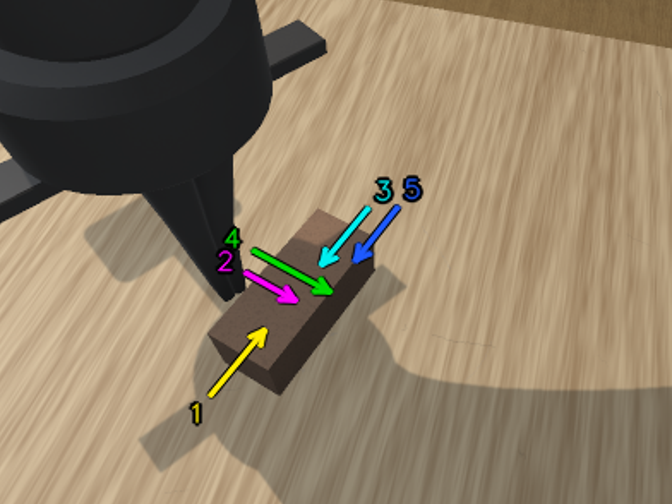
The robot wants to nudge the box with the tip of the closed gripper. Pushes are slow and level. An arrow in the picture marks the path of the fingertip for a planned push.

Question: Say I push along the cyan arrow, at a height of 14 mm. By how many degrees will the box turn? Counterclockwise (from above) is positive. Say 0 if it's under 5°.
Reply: 0

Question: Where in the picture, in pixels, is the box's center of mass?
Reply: (299, 298)

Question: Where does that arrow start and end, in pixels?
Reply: From (367, 208) to (322, 264)
